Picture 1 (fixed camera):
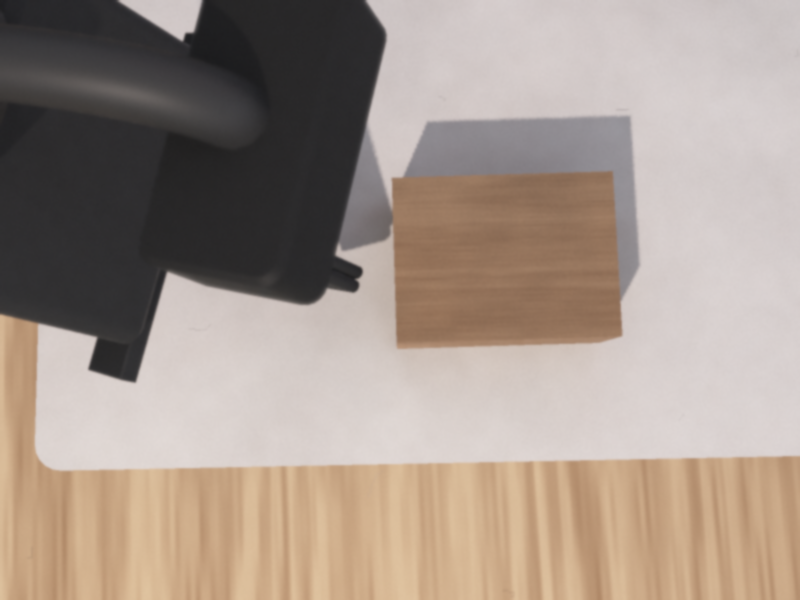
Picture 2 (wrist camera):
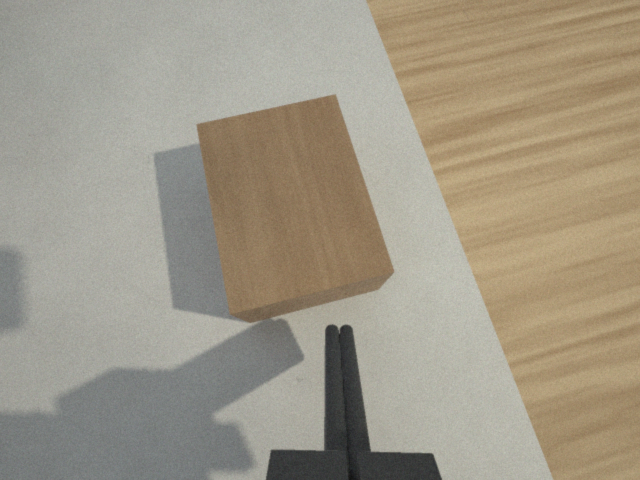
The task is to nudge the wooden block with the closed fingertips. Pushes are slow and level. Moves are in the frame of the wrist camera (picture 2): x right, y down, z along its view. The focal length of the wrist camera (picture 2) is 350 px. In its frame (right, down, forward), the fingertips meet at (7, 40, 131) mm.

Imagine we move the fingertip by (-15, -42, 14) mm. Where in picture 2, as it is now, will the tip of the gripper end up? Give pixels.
(300, 234)

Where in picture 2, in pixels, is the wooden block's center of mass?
(292, 211)

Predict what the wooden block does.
It slides along with almost no turn.

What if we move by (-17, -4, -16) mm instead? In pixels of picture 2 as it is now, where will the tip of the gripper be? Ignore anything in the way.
(287, 348)

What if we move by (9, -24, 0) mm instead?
(362, 282)

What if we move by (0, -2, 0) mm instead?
(338, 341)

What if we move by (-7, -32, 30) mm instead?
(320, 256)

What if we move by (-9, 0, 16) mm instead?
(315, 334)
